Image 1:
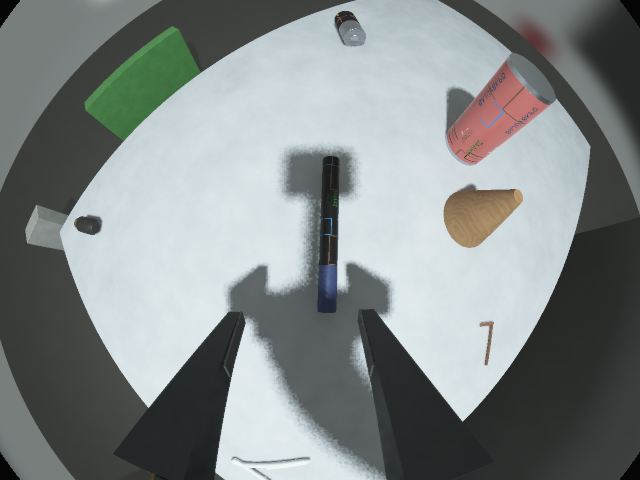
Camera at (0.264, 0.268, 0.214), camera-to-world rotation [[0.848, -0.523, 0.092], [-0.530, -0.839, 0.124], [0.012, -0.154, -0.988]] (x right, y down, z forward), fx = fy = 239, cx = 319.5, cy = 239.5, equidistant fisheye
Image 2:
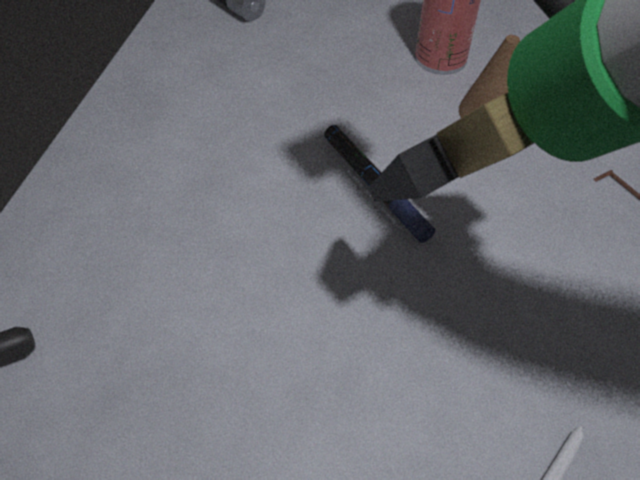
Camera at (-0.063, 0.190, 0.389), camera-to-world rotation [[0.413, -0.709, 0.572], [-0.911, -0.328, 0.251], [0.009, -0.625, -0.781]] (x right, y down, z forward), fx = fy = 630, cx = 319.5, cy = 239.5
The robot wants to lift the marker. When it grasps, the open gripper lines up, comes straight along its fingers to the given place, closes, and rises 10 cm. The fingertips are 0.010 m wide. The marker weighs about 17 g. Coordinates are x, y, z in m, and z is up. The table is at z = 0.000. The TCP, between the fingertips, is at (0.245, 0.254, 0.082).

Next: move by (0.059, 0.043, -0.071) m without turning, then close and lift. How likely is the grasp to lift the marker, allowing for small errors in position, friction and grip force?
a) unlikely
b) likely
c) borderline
c
